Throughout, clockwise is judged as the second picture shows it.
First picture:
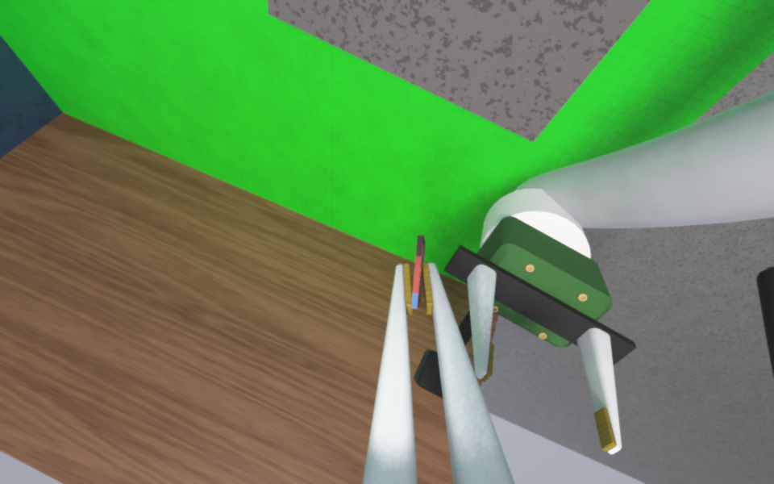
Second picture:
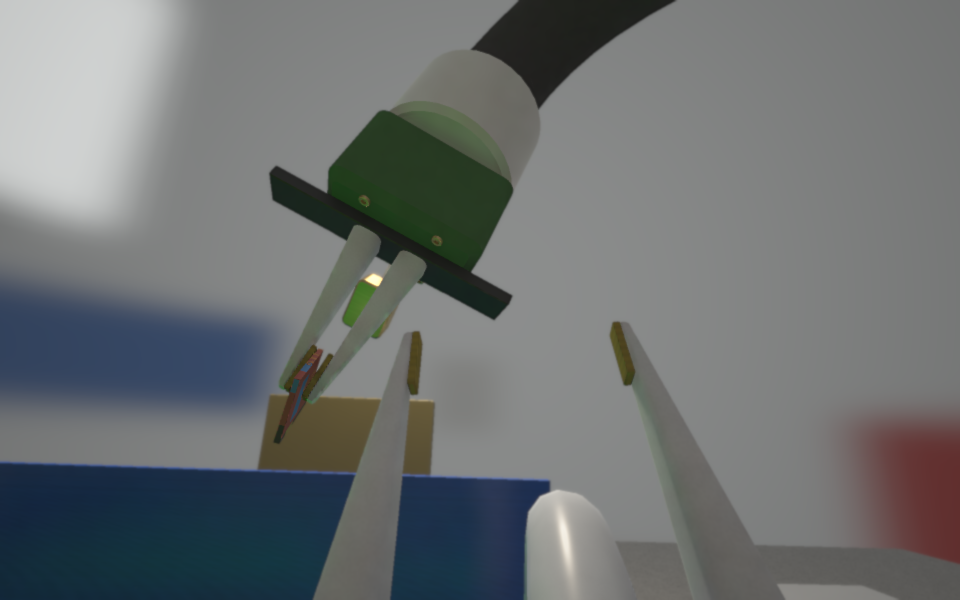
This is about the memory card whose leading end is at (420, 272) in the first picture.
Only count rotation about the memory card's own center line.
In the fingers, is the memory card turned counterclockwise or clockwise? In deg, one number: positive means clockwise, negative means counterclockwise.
-8
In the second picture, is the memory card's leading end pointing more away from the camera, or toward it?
Toward
